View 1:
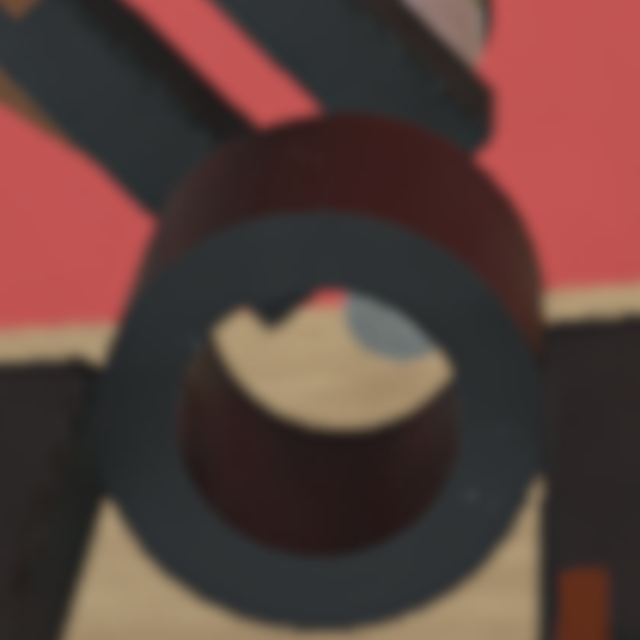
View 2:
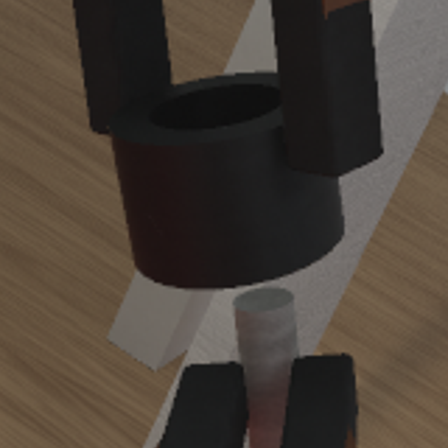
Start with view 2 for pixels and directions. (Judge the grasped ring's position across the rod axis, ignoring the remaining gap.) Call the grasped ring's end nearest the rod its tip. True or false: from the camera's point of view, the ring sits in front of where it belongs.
True

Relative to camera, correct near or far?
Far

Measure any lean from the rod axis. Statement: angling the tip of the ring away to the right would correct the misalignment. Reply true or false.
false

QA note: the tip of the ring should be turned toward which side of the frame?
Left

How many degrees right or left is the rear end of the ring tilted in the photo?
3° left.

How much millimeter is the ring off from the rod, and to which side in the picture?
2.1 mm to the left

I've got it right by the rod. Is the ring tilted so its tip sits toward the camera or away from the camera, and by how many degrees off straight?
Tip away from the camera, 2°

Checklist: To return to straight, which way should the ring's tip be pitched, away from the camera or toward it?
The tip should be pitched 2° toward the camera.

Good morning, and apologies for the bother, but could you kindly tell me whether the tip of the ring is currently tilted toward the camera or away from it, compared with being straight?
Away
